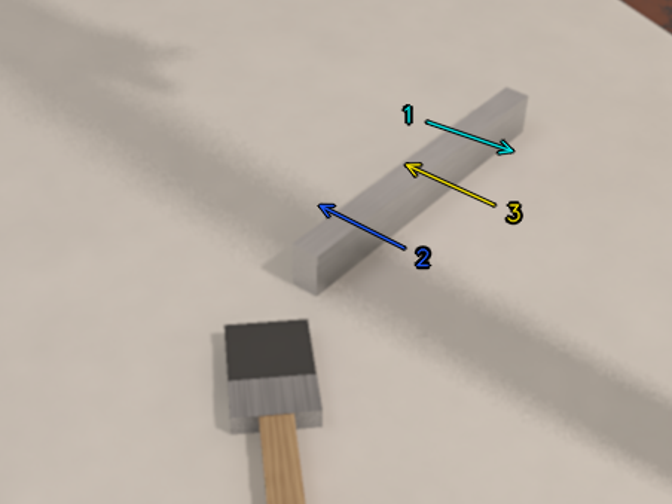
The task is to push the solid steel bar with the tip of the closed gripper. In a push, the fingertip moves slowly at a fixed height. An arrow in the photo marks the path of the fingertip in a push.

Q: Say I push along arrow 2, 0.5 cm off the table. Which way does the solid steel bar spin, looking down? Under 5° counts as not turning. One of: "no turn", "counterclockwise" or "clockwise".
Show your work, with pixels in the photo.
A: The push goes from (404, 248) to (320, 205).
In the photo, it goes mostly left.
The center of mass is at (420, 181). Projected to the push's height, it's at (419, 194).
The push's line passes below the center of mass.
Pushing left, below the center of mass, turns it clockwise.
Answer: clockwise
